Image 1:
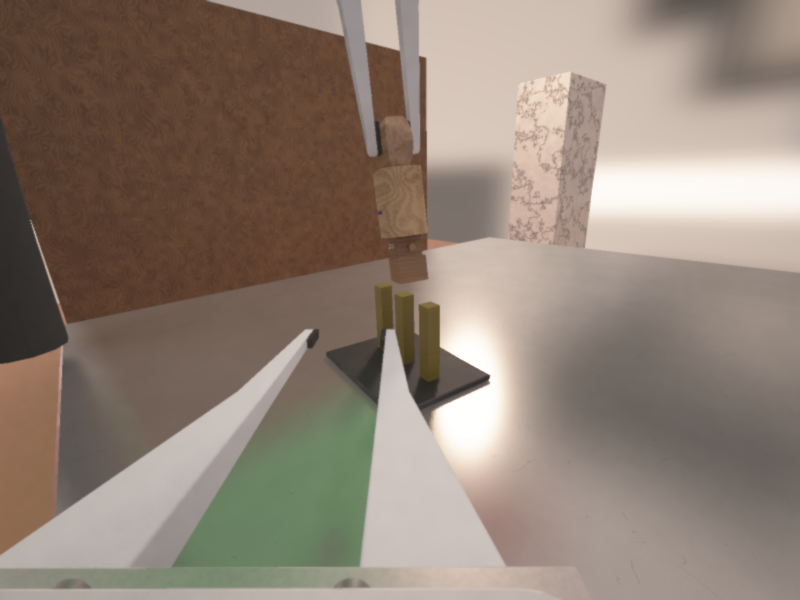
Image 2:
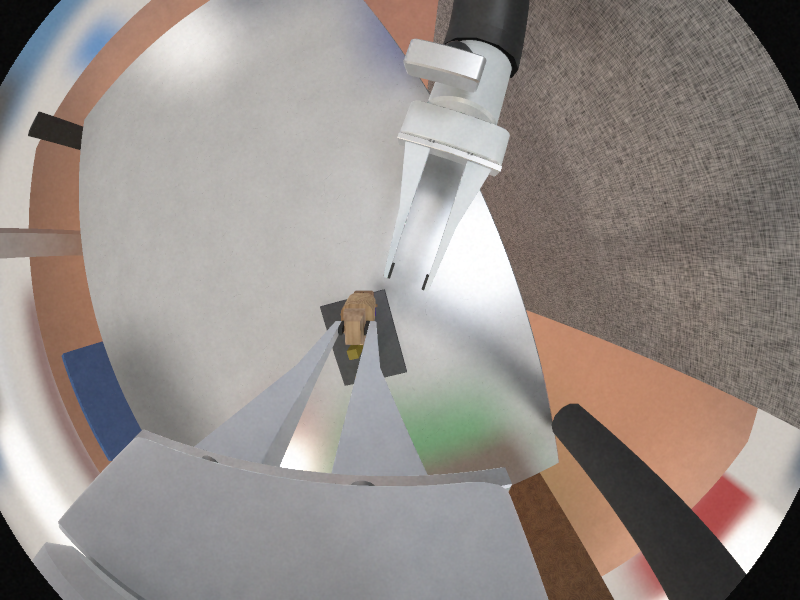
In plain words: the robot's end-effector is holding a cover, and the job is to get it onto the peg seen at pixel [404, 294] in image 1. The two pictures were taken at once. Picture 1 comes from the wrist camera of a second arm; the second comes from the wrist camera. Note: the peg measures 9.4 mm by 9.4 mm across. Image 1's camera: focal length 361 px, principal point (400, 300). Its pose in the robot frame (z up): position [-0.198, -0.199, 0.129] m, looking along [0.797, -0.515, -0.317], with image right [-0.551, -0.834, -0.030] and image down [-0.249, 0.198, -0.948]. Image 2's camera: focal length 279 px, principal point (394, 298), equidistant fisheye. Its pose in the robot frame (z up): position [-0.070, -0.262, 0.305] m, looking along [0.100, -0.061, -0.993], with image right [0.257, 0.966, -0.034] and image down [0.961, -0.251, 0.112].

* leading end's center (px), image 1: (409, 280)
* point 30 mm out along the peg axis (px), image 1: (402, 250)
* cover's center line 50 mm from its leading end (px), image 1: (397, 177)
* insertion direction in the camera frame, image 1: [0.03, 0.95, 0.32]
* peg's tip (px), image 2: (352, 354)
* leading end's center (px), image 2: (364, 299)
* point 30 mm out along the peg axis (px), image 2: (346, 365)
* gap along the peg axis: 26 mm
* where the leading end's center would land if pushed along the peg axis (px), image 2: (368, 296)
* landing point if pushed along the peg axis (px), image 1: (410, 326)

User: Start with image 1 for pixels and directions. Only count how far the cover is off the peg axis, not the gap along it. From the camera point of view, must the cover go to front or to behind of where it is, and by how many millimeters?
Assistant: To behind, 58 mm

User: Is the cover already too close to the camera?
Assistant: Yes

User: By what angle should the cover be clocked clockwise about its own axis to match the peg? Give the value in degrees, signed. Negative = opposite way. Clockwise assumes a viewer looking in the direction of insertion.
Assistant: -15

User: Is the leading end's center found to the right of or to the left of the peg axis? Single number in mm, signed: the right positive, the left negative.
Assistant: 3

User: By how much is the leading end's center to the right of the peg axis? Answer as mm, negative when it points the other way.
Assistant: 3

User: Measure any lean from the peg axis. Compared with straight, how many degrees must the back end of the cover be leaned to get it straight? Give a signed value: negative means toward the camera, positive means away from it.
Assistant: -6°
